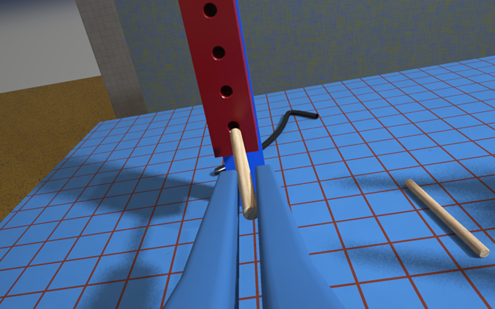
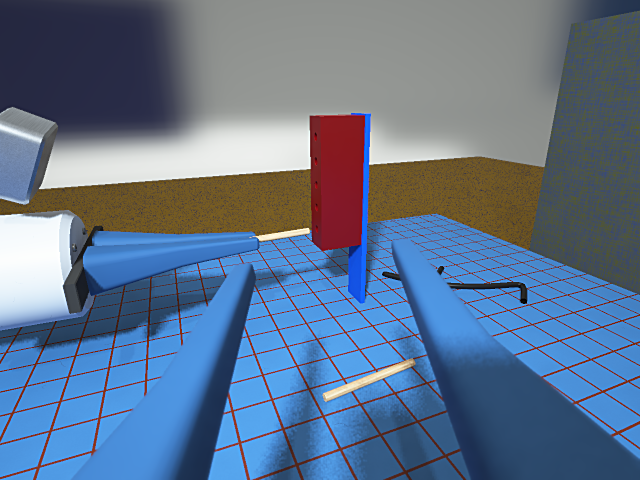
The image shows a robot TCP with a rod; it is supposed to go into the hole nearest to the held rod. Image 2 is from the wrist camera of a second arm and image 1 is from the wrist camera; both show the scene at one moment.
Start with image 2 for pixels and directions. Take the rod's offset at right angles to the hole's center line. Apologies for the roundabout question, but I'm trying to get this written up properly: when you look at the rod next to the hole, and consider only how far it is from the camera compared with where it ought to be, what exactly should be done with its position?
Move it farther from the camera
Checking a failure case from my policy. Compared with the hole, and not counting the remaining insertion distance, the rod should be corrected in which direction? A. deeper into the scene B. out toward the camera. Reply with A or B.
A
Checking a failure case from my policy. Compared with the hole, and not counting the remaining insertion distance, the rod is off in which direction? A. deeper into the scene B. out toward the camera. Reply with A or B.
B
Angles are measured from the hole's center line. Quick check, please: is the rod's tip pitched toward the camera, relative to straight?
No
